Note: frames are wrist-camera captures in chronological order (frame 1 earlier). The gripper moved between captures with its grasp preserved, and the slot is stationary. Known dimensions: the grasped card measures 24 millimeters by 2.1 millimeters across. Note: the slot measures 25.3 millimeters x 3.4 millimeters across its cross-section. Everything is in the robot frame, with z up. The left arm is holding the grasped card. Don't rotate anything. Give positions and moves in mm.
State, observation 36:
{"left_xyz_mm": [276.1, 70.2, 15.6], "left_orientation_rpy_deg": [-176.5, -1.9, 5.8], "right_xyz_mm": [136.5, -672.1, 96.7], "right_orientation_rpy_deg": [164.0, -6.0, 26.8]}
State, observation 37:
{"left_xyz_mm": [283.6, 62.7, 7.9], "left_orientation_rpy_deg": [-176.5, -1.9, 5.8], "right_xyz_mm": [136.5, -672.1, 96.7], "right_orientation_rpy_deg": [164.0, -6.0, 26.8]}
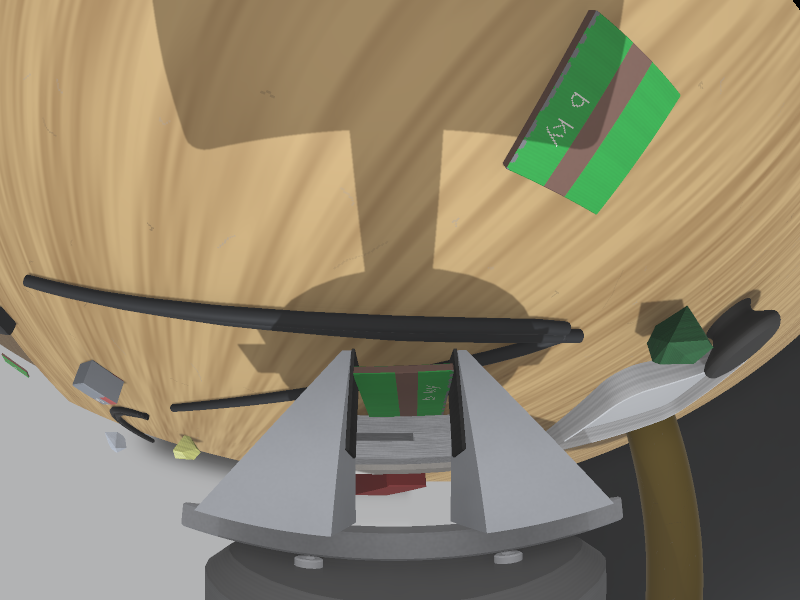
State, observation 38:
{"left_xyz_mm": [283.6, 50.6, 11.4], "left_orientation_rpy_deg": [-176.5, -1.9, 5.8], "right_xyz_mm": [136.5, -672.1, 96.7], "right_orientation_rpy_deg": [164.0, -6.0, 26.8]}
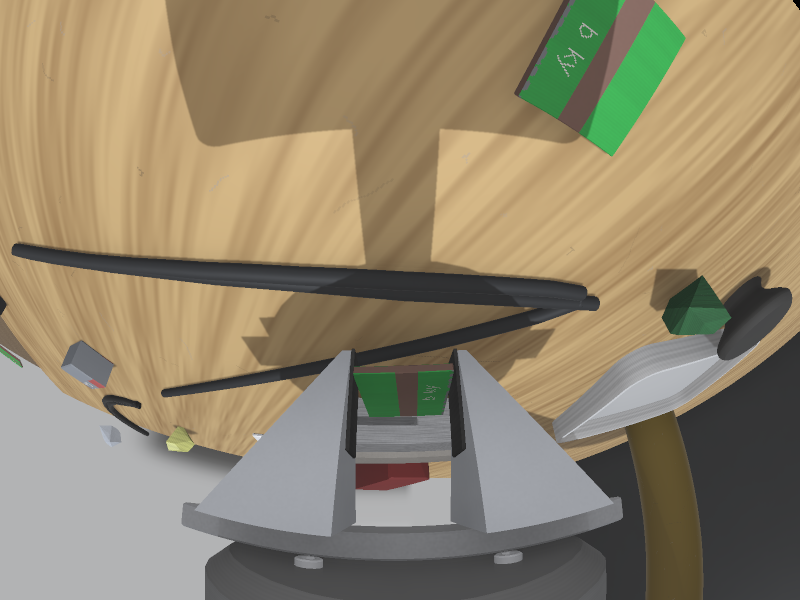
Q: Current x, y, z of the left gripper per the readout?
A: [283.6, 50.6, 11.4]

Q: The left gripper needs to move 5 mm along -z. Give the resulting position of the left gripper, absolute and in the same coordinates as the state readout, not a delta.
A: [283.6, 50.6, 6.4]

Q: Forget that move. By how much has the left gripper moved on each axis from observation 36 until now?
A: [7.5, -19.6, -4.2]
